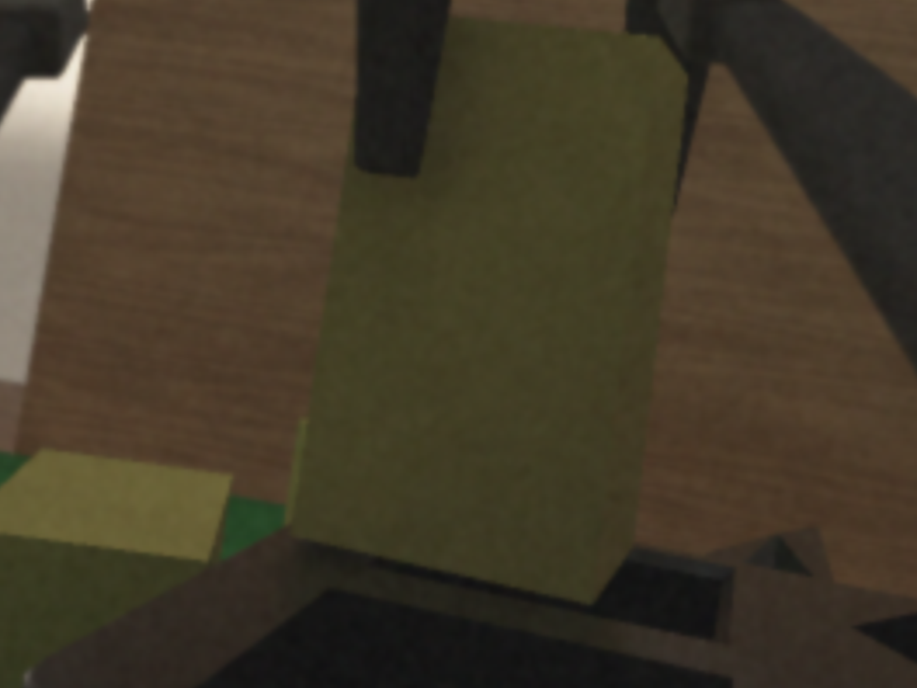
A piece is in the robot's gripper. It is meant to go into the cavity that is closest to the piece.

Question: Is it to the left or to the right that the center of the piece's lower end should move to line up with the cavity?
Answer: Right

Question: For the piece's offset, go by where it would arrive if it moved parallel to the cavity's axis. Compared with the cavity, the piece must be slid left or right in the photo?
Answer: Right

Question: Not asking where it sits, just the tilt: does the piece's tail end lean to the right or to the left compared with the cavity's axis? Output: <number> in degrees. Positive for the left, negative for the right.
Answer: 0

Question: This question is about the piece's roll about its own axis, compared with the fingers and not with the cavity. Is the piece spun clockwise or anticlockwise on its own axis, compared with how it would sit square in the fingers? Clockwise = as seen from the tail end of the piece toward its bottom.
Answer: Anticlockwise

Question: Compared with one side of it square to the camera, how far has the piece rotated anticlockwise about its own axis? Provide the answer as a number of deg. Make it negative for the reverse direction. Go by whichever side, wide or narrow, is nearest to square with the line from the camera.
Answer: -12

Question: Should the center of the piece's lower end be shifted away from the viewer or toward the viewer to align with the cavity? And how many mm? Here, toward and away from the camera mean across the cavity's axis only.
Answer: Hard to tell from this view: probably between 6.0 mm toward and 5.0 mm away. A closer look or another angle would help.

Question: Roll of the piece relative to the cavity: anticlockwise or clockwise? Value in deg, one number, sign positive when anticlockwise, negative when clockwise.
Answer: -2
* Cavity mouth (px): [565, 567]
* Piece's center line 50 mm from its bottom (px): [514, 225]
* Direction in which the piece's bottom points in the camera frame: [-0.14, 0.98, -0.14]
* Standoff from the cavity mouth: 1.1 mm
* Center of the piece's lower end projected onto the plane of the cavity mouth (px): [471, 548]
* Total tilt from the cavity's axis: 0°
